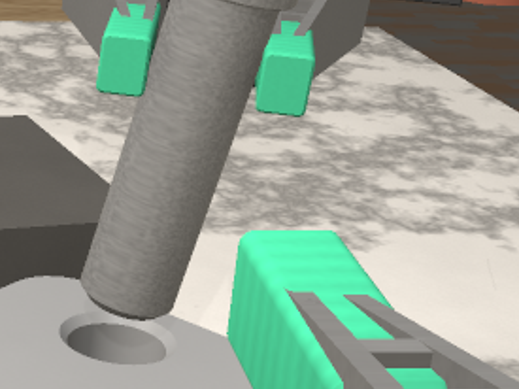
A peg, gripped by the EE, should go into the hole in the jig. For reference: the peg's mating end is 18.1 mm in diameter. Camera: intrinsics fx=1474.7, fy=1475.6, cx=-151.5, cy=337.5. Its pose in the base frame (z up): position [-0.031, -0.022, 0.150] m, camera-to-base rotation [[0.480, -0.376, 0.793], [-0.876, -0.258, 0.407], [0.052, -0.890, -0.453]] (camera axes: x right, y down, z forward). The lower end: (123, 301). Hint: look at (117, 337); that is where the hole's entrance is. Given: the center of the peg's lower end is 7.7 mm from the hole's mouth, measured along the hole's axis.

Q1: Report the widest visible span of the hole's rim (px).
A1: 100 px

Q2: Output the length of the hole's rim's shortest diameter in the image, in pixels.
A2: 43 px

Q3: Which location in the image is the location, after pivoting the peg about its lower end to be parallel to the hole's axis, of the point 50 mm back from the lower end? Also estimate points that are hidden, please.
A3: (162, 43)

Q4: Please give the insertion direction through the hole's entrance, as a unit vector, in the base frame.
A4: [0.00, 0.00, -1.00]

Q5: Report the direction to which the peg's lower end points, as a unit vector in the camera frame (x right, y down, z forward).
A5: [-0.20, 0.85, 0.48]

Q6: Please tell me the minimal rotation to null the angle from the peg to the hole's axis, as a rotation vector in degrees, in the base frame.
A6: [-9, -2, 0]

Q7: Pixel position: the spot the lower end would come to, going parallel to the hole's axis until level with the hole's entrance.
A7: (118, 337)

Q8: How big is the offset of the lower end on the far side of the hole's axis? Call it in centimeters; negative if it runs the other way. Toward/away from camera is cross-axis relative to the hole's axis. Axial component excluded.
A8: -0.01

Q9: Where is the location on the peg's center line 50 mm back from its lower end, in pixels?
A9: (208, 52)

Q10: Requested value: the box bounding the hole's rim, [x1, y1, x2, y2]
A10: [68, 315, 167, 360]

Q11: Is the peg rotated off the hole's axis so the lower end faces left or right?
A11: left

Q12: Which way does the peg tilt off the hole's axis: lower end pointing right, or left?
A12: left

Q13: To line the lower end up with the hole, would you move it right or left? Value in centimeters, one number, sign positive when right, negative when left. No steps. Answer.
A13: -0.01
